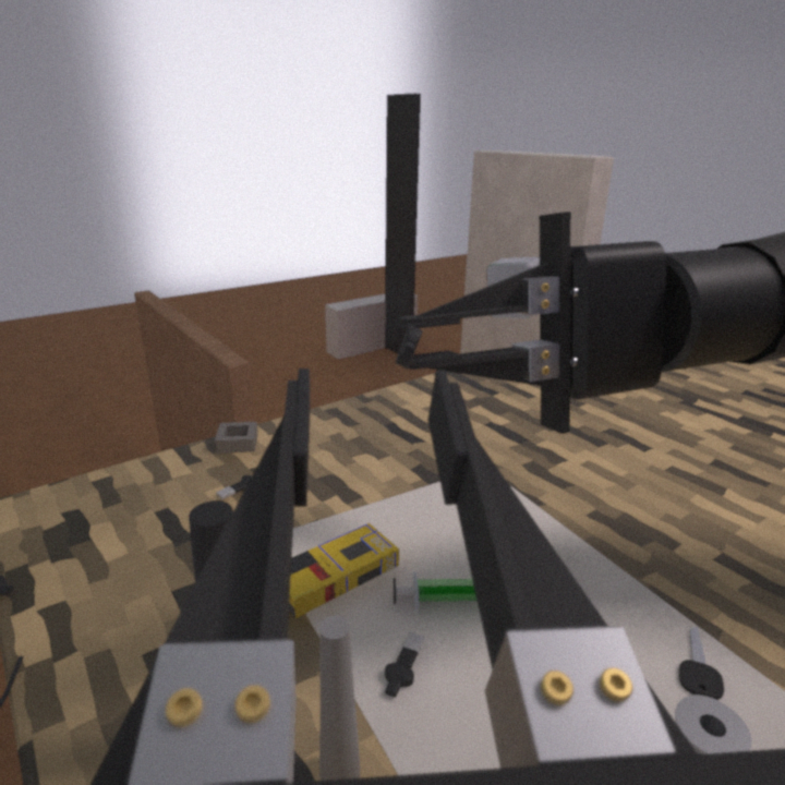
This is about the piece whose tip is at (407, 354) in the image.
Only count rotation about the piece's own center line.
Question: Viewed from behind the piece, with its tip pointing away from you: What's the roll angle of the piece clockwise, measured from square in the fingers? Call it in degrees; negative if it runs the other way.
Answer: -24
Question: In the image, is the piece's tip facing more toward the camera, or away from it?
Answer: toward
